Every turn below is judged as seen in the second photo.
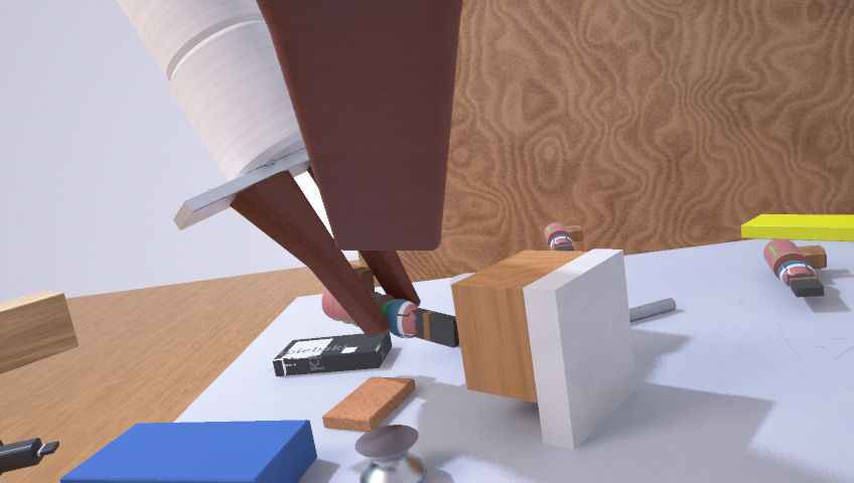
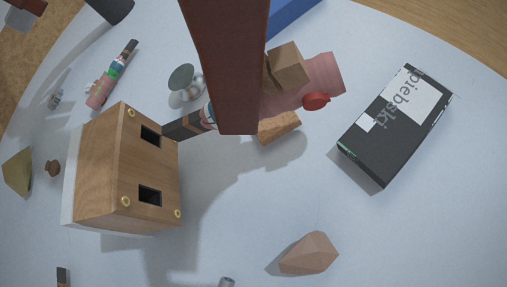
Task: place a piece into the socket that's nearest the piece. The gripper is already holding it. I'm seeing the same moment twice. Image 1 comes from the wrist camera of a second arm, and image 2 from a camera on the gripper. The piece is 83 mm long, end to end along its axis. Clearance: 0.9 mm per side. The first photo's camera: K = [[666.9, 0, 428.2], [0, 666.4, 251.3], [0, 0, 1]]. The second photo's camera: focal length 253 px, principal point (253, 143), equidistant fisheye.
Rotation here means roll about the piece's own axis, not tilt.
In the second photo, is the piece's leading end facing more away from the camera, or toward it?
away

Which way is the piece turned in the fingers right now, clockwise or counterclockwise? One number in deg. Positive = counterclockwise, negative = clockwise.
14

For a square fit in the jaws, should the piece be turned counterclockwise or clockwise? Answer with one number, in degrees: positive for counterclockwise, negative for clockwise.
-14
